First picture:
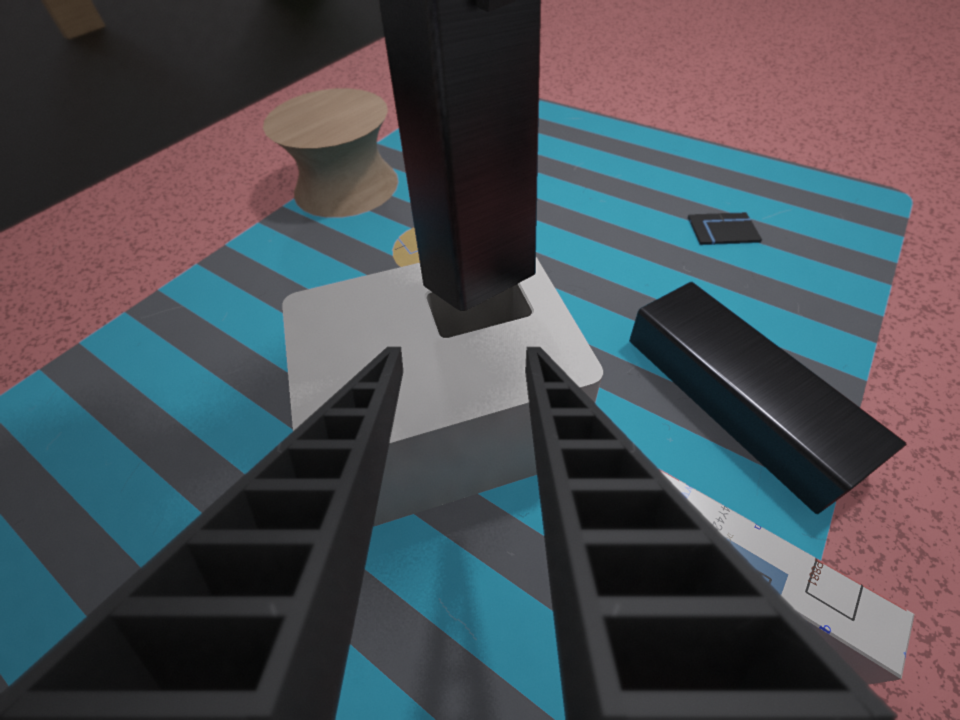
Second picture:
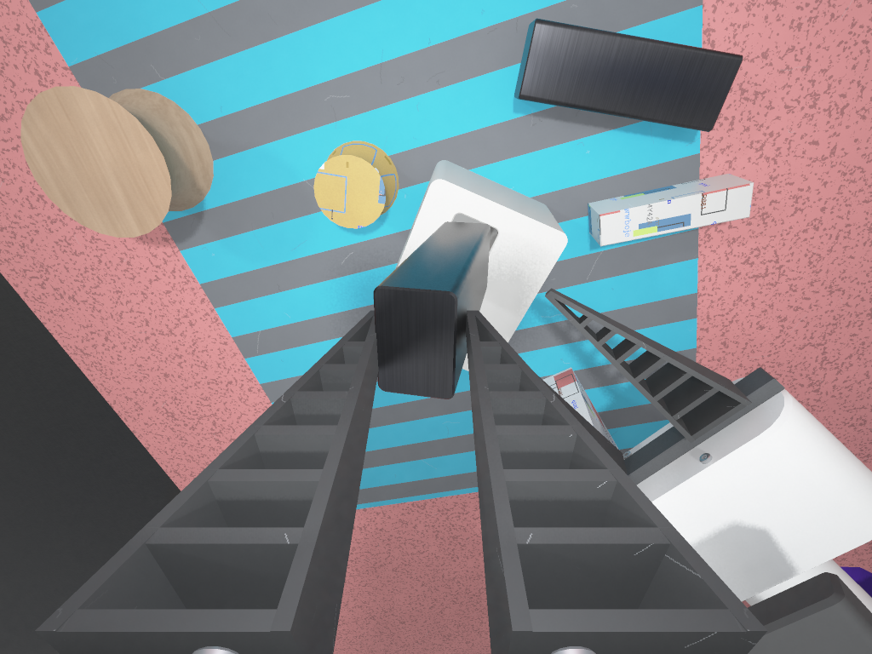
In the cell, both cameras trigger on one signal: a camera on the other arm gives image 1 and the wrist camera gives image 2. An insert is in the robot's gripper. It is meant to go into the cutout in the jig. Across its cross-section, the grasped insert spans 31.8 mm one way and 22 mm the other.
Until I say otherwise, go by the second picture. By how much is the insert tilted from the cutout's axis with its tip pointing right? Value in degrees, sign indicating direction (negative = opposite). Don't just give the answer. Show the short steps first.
Tip at [465, 256]
50 mm back along its center line: [445, 291]
If it were straight, that would be at [466, 307]
The difference has a component of 20.4 px left
At about 2.78 px/mm, that's 20.4 / 2.78 = 7.3 mm
Its back end leans asin(7.3 / 50) = 8° that way, so its tip points right
So: 8
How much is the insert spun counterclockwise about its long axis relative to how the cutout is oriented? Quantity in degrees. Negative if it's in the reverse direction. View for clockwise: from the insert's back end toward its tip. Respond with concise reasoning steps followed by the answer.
Across its tip, its midline runs from [443, 255] to [487, 258]
Matched to the cutout, that would run from [444, 247] to [485, 266]
So it's rolled about 23° counterclockwise
So: 23
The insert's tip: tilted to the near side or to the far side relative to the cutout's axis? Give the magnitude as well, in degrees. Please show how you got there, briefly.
Tip at [465, 256]
50 mm back along its center line: [445, 291]
If it were straight, that would be at [466, 307]
The difference has a component of 14.4 px to the near side
At about 2.48 px/mm, that's 14.4 / 2.48 = 5.8 mm
Its back end leans asin(5.8 / 50) = 7° that way, so its tip points to the far side
So: far side, 7°
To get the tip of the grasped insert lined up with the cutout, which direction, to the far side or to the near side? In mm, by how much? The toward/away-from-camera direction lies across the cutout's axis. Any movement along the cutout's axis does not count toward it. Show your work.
The second picture: tip at [465, 256], cutout at [464, 251]
The first picture: tip at [479, 279], cutout at [478, 302]
Let g be the gap along the axis, d the offset away from the second picture's camera, and s the offset to the right in the second picture
s ≈ 0.3 mm
In the second picture it looks 2.5 mm out along the axis: 0.35 g + 0.94 d = 2.5
In the first picture it looks 7.4 mm out along the axis: 0.7 g - 0.45 d - 0.55 s = 7.4
Solving: g = 10.1 mm, d = -1.1 mm
So: far side, 1.1 mm
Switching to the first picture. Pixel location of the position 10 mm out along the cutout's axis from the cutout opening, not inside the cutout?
[476, 281]
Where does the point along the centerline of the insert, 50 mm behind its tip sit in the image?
[468, 112]
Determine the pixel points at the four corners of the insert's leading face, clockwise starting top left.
[422, 285], [494, 252], [536, 274], [462, 312]
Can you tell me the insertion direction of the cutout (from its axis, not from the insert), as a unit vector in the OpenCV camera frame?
[0.04, 0.62, 0.79]
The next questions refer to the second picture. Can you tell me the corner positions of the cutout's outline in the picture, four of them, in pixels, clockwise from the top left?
[456, 212], [500, 230], [471, 287], [430, 271]
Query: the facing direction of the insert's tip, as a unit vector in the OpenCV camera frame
[0.20, -0.39, 0.90]
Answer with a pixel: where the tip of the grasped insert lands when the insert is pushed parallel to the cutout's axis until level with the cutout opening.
[465, 249]
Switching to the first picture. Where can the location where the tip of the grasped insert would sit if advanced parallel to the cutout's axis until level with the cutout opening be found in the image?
[481, 301]
